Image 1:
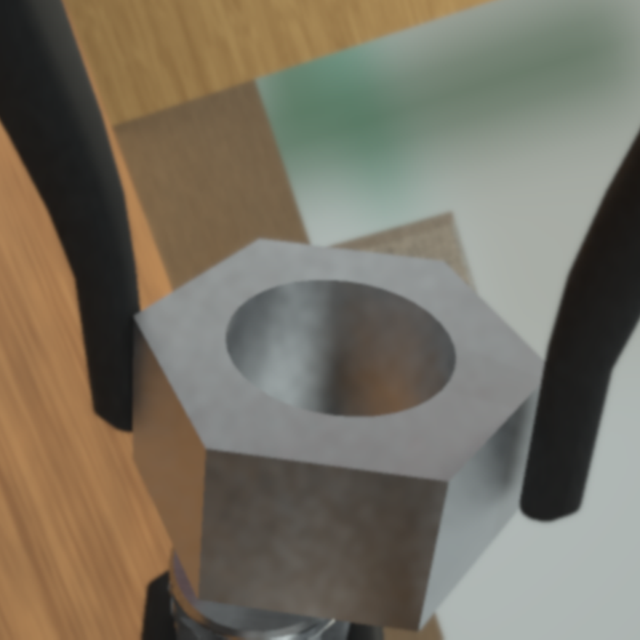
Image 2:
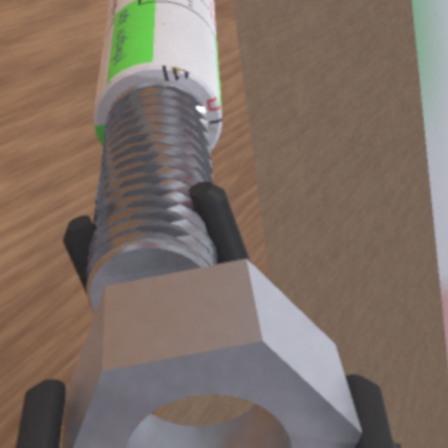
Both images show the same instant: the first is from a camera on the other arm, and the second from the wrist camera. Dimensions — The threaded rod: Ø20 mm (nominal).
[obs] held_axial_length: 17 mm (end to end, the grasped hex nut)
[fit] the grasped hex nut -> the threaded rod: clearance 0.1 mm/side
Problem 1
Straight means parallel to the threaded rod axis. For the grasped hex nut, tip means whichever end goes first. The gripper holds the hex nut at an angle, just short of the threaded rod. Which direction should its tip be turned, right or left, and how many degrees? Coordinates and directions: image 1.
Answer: Right, 4 degrees

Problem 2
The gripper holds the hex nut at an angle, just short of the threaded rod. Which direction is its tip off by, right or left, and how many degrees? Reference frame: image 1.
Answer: Left, 4 degrees

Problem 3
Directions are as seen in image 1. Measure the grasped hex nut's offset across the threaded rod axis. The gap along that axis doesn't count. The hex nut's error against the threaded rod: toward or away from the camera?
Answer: Toward

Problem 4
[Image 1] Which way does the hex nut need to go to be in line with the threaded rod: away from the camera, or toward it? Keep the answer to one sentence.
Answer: It needs to go away from the camera.

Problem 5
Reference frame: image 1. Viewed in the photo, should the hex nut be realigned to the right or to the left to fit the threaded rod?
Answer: Left

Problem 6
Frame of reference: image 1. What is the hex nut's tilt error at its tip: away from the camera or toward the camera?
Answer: The tip is off by 5° toward the camera.

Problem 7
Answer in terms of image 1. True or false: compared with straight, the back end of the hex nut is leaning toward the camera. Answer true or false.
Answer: false

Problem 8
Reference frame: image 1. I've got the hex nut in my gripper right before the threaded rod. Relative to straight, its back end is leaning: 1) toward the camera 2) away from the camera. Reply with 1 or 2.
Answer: 2
